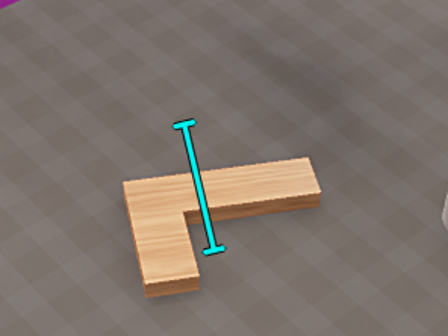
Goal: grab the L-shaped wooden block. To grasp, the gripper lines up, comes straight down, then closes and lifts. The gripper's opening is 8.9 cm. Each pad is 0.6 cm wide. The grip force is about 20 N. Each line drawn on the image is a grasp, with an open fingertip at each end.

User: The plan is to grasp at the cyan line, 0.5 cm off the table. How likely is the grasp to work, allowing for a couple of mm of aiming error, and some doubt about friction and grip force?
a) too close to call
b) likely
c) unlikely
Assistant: b
